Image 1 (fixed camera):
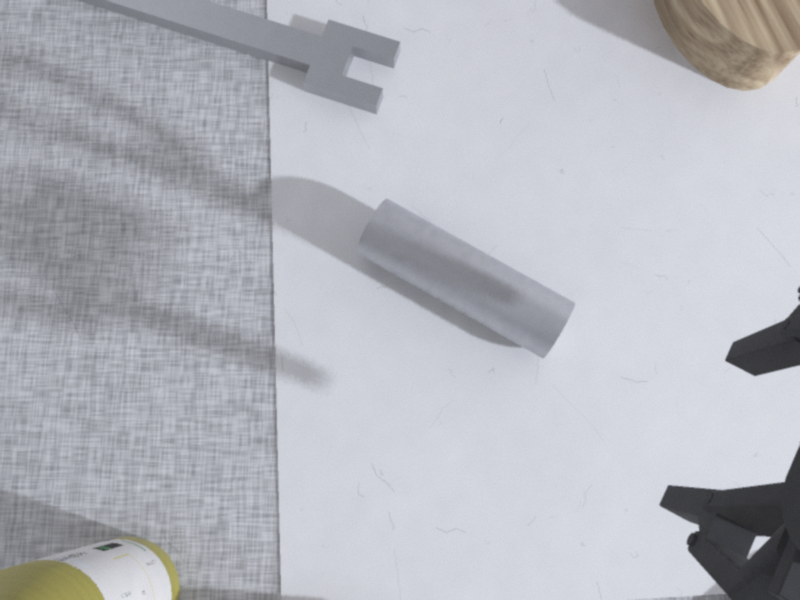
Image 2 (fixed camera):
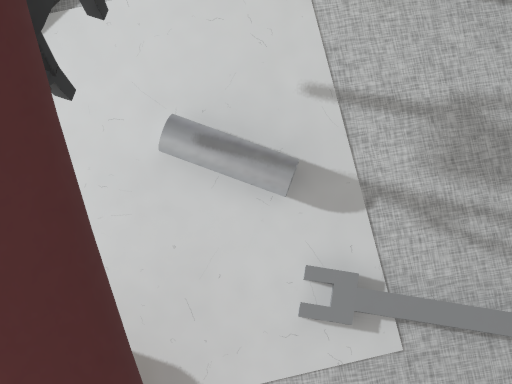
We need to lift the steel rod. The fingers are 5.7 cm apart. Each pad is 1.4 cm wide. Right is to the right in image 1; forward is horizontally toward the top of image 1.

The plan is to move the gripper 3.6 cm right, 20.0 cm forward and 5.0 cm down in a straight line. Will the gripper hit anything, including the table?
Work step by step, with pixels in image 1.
Path of the gripper's tip: [712, 429] to [711, 47]
Height above the table: 8.1 cm to 3.1 cm
After 17.4 cm, a finger hits the oval block at [753, 44].
Answer: Yes.
